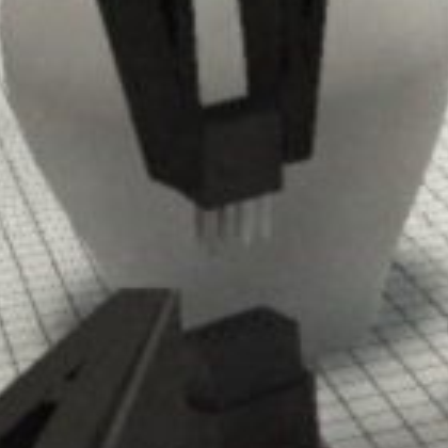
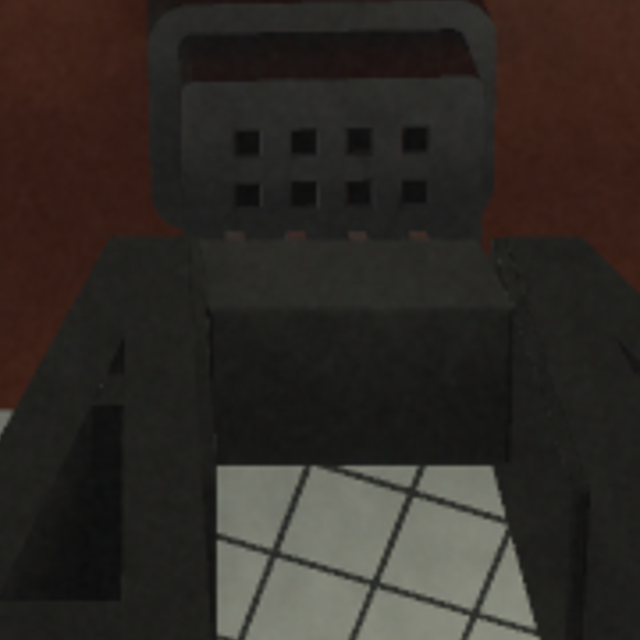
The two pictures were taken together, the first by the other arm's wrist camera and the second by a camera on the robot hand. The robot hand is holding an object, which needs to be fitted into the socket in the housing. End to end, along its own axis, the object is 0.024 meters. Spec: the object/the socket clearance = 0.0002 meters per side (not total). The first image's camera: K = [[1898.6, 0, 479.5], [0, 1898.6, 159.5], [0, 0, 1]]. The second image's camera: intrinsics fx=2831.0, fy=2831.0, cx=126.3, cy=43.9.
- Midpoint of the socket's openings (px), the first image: [235, 329]
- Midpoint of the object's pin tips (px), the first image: [233, 241]
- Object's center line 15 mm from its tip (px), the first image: [231, 160]
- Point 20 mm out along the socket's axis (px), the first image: [225, 217]
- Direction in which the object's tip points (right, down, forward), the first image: [-0.04, 0.91, 0.41]
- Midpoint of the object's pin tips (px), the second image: [325, 270]
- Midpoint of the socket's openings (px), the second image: [332, 168]
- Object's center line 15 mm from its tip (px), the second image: [345, 339]
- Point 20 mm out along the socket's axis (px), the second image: [355, 291]
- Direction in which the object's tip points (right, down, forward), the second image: [0.00, -0.16, 0.99]
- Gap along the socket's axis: 15.2 mm
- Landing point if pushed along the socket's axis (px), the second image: [309, 178]
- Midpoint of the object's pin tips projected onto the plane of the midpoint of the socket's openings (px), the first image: [240, 325]

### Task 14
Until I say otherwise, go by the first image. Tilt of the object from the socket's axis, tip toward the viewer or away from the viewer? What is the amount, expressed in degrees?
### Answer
7 deg away

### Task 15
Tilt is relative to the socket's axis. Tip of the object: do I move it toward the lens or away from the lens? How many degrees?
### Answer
Toward the lens, 7°

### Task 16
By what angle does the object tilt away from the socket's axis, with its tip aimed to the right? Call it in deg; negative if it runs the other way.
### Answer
-4

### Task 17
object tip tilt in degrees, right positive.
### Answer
-4

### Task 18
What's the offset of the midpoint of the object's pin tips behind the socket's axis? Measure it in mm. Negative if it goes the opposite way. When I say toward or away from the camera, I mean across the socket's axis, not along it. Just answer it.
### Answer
1.3

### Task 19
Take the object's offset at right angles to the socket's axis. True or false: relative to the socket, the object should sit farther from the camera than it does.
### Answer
False
